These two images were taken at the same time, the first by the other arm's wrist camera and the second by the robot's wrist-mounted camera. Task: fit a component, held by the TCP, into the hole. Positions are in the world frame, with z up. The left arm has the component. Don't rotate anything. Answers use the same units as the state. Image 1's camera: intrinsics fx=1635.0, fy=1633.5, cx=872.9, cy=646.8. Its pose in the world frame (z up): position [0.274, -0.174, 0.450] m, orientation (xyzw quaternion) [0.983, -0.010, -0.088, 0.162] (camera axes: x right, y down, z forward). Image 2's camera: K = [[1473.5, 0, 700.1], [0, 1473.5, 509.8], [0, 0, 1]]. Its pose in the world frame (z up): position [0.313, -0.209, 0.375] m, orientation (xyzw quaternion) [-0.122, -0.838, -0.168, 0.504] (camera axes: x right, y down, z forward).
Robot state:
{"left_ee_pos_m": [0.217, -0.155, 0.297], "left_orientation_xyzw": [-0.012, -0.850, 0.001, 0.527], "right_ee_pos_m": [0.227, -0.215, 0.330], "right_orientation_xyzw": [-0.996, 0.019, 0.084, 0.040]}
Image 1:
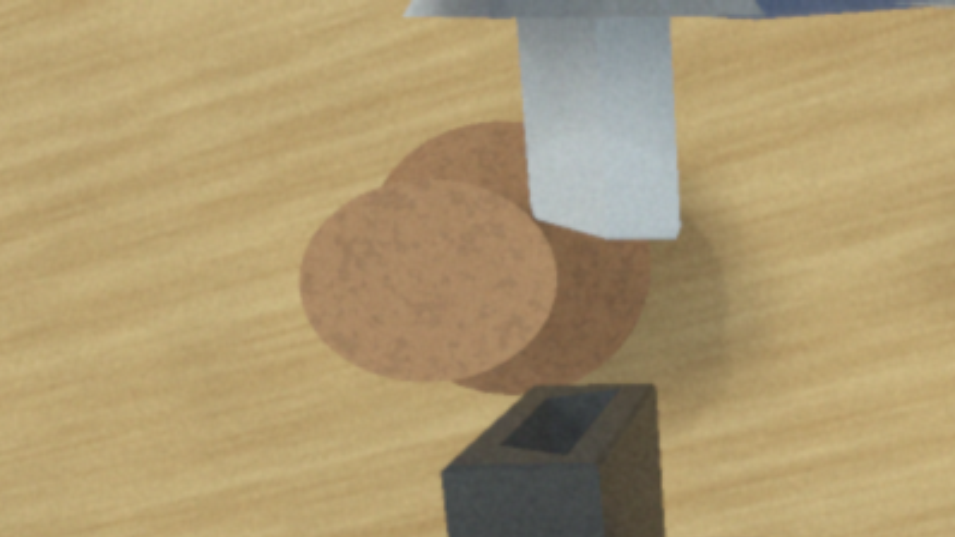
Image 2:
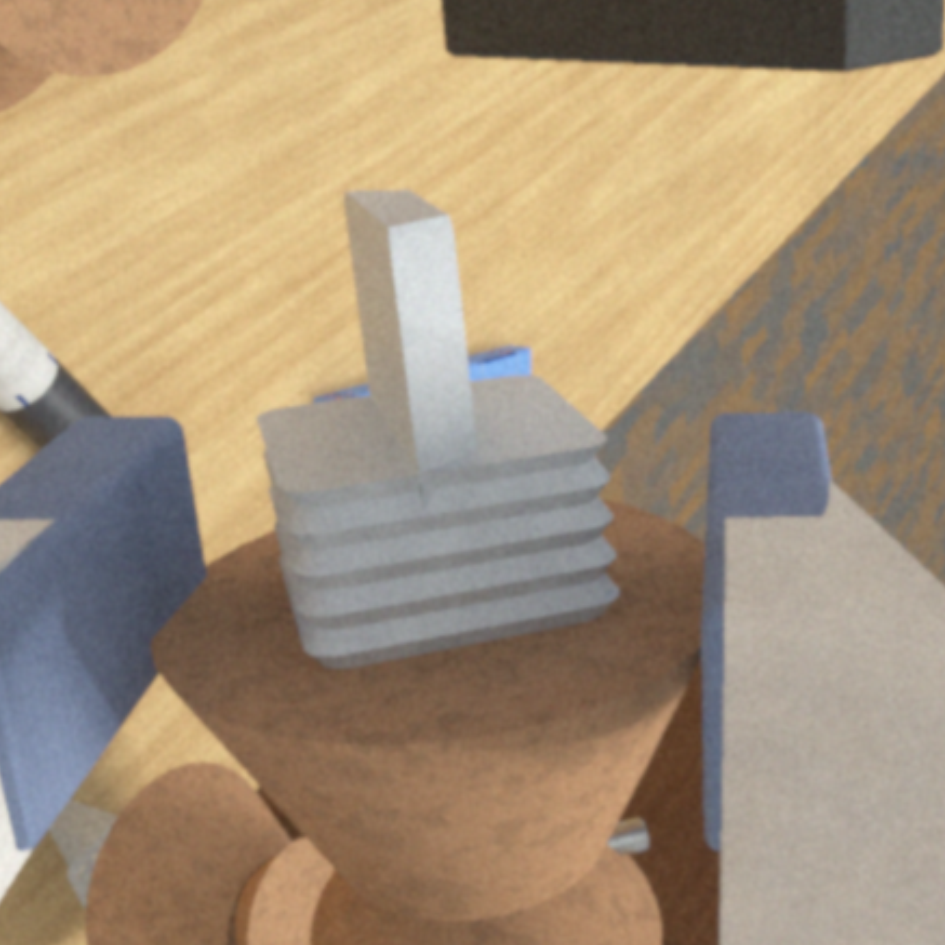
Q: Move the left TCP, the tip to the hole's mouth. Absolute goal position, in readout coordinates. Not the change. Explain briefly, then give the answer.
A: Now at [0.217, -0.155, 0.297]
Move by [0.006, -0.013, 0.030]
x: 0.217 + 0.006 = 0.223
y: -0.155 - 0.013 = -0.168
z: 0.297 + 0.030 = 0.327
So: [0.223, -0.168, 0.327]
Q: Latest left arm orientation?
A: [-0.012, -0.850, 0.001, 0.527]
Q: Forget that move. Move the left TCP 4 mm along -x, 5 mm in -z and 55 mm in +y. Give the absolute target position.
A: [0.213, -0.100, 0.292]
